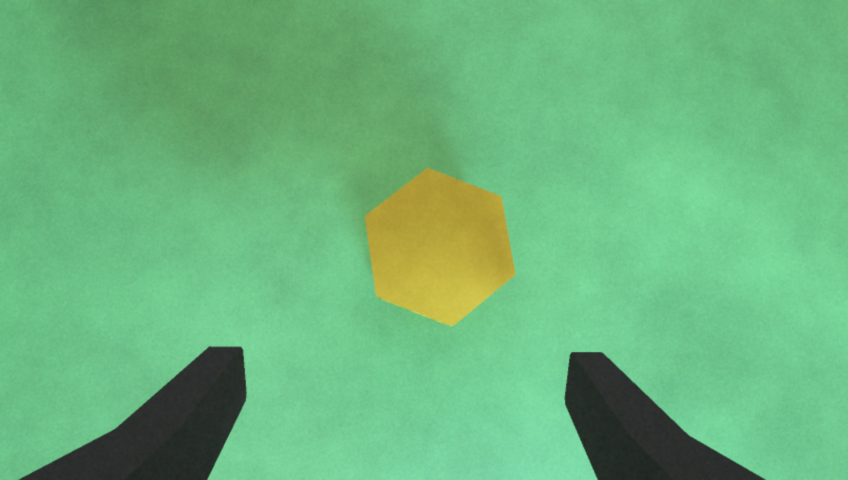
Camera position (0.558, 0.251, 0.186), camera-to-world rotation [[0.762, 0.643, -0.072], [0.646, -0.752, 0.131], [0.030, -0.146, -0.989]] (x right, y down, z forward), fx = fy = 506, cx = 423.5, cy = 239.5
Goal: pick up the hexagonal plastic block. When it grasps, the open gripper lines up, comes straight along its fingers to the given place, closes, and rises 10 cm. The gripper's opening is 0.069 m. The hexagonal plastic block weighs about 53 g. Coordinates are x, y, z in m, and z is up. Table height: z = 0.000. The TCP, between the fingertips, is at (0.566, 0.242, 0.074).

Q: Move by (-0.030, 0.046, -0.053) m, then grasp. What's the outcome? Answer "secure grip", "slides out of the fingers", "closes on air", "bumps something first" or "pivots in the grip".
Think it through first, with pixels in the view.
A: Open fingertips: (325, 186) and (531, 191)
Their height above the table: 0.021 m
Way in: clear.
The fingers overlap it by 0.026 m from their tips.
Width at the pads: 0.041 m
Once gripped, the pads press on it about 5° from head-on.
Weight: about 53 g
Center of mass: (435, 253)
The pads can hold that.
Answer: secure grip

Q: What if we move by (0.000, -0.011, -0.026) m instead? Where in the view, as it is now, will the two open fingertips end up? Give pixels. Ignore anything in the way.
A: (247, 394) and (511, 397)

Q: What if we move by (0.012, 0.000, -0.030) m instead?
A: (314, 389) and (568, 393)
